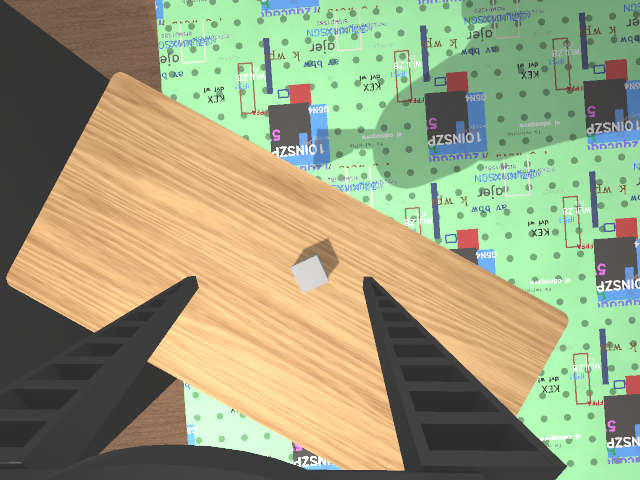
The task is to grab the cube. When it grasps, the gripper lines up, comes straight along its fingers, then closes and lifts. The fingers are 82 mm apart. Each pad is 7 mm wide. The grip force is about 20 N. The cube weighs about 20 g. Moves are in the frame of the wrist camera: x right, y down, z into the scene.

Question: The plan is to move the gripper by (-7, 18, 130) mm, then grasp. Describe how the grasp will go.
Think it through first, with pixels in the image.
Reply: Open fingertips: (254, 276) and (333, 276)
Their height above the table: 11 mm
Way in: clear.
The fingers overlap it by 21 mm from their tips.
Width at the pads: 29 mm
Once gripped, the pads press on it about 5° from head-on.
Weight: about 20 g
Center of mass: (310, 272)
The pads can hold that.
Answer: It's held firmly, and lifts cleanly.
